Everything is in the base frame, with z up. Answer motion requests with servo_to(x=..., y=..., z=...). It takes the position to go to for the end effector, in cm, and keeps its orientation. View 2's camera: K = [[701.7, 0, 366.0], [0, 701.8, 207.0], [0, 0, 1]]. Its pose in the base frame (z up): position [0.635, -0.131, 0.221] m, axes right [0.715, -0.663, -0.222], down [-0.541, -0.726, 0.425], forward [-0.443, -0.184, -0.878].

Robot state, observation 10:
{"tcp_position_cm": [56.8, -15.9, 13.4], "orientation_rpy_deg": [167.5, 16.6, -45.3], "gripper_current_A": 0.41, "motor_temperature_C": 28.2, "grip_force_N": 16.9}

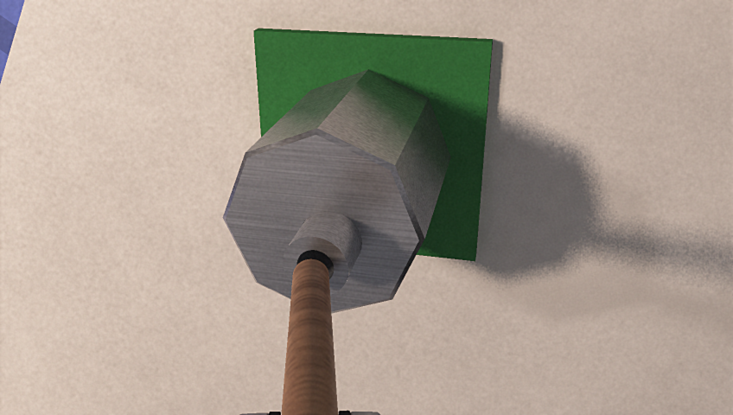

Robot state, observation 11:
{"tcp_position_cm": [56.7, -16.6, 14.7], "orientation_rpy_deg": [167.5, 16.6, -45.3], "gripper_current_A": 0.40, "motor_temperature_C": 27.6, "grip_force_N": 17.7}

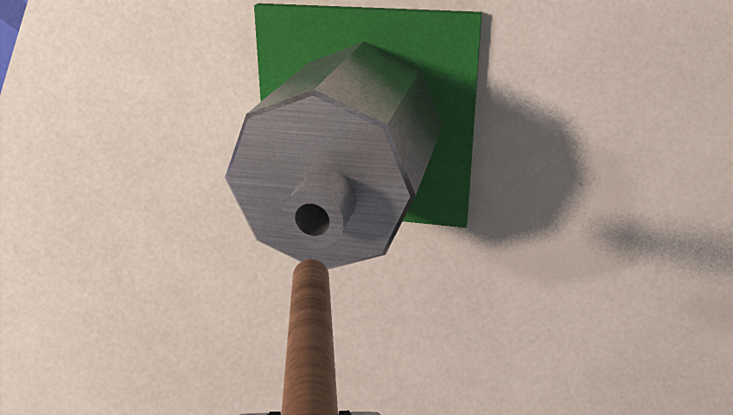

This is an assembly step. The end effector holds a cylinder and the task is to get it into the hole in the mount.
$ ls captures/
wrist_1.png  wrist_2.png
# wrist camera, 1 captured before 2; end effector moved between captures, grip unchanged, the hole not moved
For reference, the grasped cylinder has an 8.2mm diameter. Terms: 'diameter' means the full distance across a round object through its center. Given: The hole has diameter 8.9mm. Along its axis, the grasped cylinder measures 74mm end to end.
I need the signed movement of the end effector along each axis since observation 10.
[-0.1, -0.7, 1.3]
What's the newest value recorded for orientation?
[167.5, 16.6, -45.3]
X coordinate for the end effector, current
56.7
